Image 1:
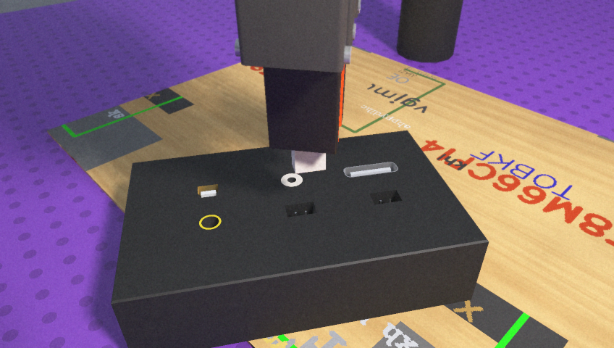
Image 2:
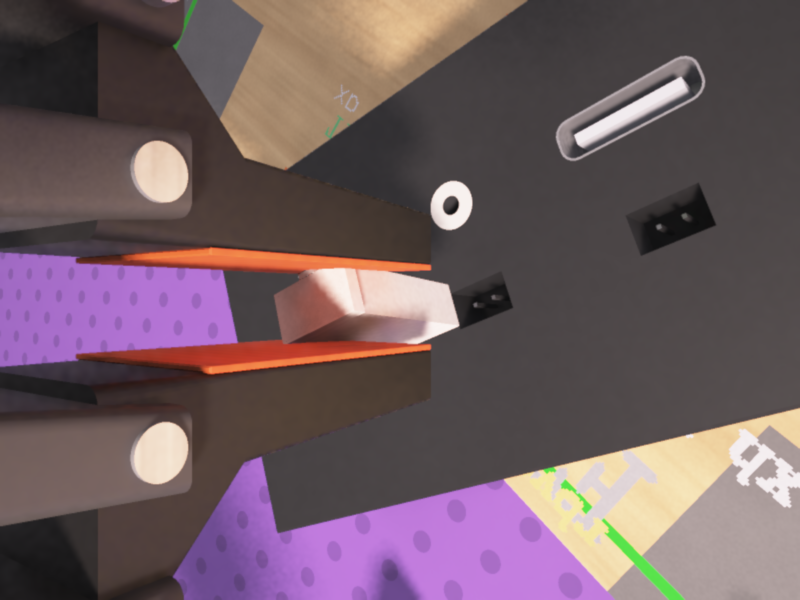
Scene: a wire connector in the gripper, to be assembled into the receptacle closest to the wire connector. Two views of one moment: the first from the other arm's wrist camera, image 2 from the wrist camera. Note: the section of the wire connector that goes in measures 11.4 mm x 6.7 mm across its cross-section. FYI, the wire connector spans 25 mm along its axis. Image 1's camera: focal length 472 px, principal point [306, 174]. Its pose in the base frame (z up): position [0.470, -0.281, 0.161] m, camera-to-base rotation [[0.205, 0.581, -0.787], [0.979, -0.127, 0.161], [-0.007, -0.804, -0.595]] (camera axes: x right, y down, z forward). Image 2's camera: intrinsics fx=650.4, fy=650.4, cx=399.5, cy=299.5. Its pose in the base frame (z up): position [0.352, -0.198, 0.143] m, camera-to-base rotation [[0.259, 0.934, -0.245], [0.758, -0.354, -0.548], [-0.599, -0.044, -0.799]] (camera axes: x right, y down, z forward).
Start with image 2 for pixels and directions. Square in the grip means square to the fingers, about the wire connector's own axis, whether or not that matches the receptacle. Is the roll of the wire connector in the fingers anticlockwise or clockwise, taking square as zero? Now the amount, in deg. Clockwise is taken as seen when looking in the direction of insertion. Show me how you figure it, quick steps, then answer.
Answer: Across its leading end, its midline runs from [420, 298] to [430, 338]
Square in the fingers, that would run from [426, 297] to [424, 339]
So it's rolled about 22° anticlockwise
So: anticlockwise, 22 degrees
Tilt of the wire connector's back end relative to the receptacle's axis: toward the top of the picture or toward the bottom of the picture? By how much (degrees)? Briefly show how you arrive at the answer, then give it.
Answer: Leading end at [425, 318]
20 mm back along its center line: [338, 306]
If it were straight, that would be at [340, 315]
The difference has a component of 8.8 px toward the top of the picture
At about 7.52 px/mm, that's 8.8 / 7.52 = 1.2 mm
Its back end leans asin(1.2 / 20) = 3° that way, so its leading end points toward the bottom of the picture
So: up, 3 degrees
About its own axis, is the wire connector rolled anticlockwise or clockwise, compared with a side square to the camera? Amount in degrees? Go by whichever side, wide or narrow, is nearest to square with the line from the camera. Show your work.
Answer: Across its leading end, its midline runs from [420, 298] to [430, 338]
Square to the camera, that would run from [428, 297] to [422, 339]
So it's rolled about 27° anticlockwise
So: anticlockwise, 27 degrees
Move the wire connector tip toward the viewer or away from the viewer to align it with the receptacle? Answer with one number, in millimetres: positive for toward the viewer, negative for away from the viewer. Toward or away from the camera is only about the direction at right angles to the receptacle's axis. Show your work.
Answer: Image 2: leading end at [425, 318], receptacle at [480, 300]
Image 1: leading end at [308, 167], receptacle at [300, 209]
Let g be the gap along the axis, d the offset away from image 2's camera, and s the offset downward in image 2
s ≈ 3.6 mm
In image 2 it looks 8.3 mm out along the axis: 0.5 g + 0.87 d - 0.03 s = 8.3
In image 1 it looks 15.4 mm out along the axis: 0.76 g + 0.15 d - 0.64 s = 15.4
Solving: g = 24.1 mm, d = -4.2 mm
So: -4.2
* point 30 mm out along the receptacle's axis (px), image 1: [299, 147]
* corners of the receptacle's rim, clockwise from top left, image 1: [284, 205], [313, 201], [317, 213], [287, 217]
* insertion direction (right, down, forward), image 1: [0.01, 0.80, 0.60]
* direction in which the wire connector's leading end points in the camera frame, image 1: [0.02, 0.84, 0.54]
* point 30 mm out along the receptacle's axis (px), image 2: [383, 292]
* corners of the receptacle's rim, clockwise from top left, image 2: [449, 294], [501, 270], [513, 307], [460, 329]
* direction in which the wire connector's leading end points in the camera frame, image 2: [0.61, 0.10, 0.78]
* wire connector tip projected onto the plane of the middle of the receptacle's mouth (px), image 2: [498, 321]
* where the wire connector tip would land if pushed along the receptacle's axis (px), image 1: [308, 216]
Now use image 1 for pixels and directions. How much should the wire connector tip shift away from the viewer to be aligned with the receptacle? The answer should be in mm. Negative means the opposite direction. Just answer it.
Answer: 4.4
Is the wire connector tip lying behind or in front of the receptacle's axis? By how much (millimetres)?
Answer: in front, 4.4 mm
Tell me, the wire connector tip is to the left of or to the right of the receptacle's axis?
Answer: right
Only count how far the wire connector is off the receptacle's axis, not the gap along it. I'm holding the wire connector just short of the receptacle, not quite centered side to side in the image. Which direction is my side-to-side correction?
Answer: Leftward.
